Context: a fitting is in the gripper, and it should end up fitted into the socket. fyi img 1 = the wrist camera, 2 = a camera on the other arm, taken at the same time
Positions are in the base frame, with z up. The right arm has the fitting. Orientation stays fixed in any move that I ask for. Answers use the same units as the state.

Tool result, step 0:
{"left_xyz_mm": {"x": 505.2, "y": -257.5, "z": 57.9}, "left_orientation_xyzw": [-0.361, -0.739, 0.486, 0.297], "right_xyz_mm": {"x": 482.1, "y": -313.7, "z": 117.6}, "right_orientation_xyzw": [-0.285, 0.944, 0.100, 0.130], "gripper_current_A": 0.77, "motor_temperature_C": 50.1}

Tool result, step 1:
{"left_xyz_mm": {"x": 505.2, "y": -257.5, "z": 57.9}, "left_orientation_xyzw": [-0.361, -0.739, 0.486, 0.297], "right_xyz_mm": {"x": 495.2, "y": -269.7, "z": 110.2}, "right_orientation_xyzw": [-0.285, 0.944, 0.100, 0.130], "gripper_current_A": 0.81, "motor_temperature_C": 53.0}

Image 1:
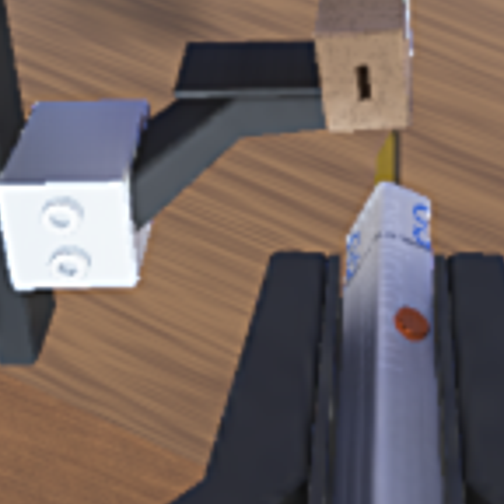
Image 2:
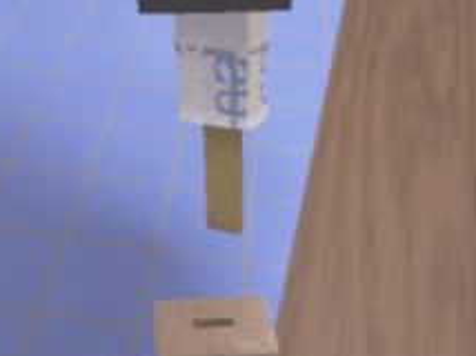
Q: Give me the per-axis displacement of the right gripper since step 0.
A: {"x": 13.1, "y": 44.0, "z": -7.4}

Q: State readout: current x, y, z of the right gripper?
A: {"x": 495.2, "y": -269.7, "z": 110.2}

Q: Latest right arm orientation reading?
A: [-0.285, 0.944, 0.100, 0.130]

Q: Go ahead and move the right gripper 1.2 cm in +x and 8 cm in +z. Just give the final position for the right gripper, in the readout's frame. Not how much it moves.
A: {"x": 507.2, "y": -269.7, "z": 190.2}
